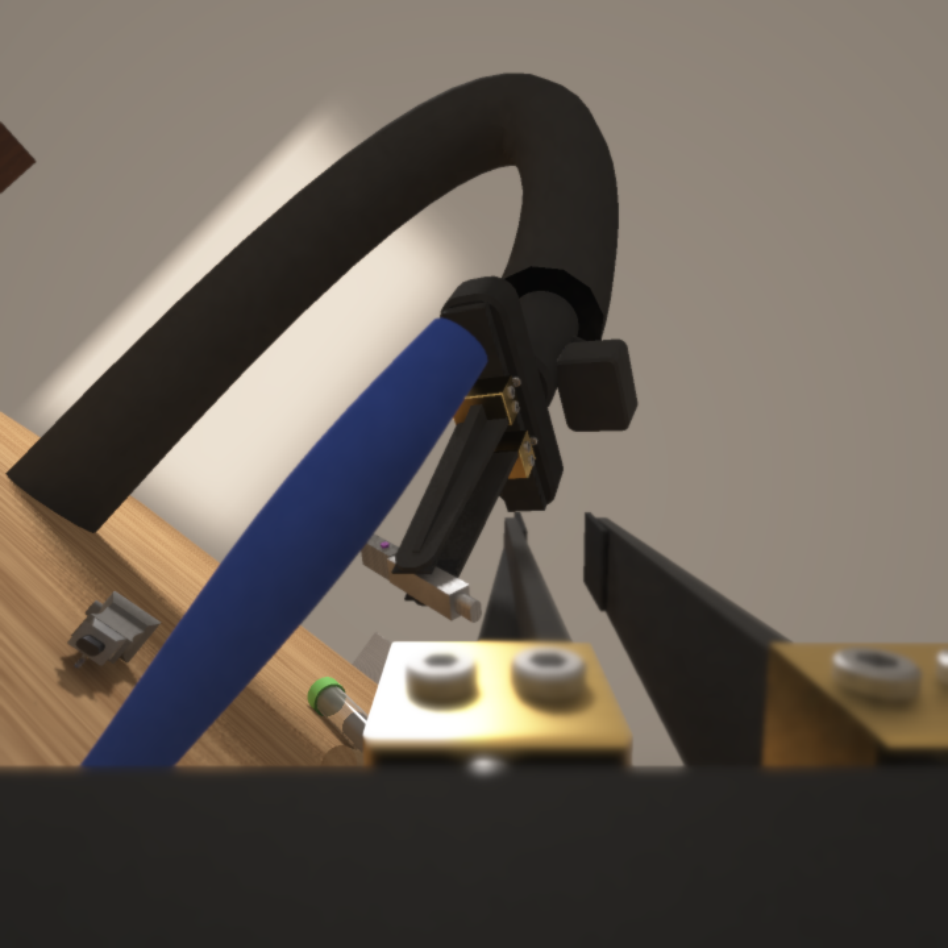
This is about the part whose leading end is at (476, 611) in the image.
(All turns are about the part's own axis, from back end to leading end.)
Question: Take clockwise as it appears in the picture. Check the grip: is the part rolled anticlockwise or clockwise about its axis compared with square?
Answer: Clockwise

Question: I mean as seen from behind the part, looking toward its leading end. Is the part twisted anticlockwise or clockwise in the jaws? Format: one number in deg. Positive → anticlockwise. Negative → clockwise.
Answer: 17
